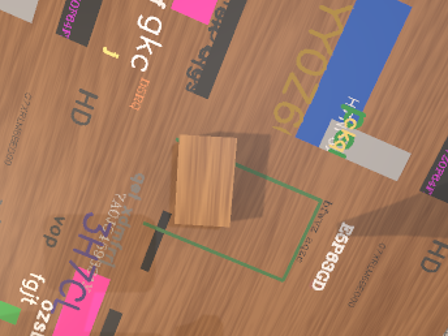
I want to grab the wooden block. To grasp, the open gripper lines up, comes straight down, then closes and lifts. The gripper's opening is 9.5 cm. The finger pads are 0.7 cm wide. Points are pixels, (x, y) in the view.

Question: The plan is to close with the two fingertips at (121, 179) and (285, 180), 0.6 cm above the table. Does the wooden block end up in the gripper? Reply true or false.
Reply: true
